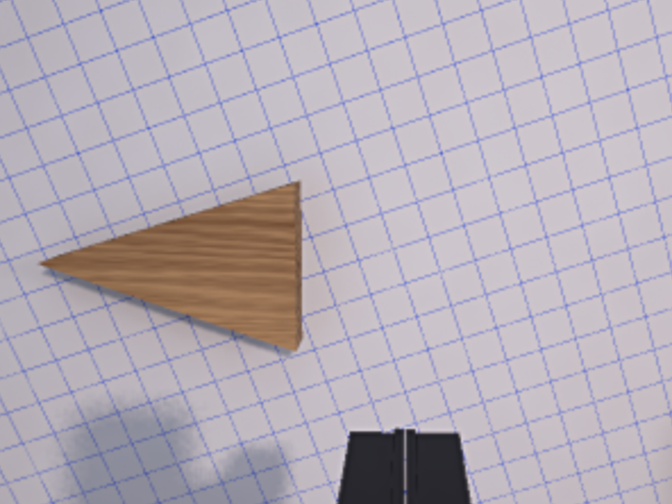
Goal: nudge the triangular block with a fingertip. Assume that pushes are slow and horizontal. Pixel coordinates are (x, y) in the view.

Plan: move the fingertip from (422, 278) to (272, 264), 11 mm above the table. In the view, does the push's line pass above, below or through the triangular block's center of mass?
Through it

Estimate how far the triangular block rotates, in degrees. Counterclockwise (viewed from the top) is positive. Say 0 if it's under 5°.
0
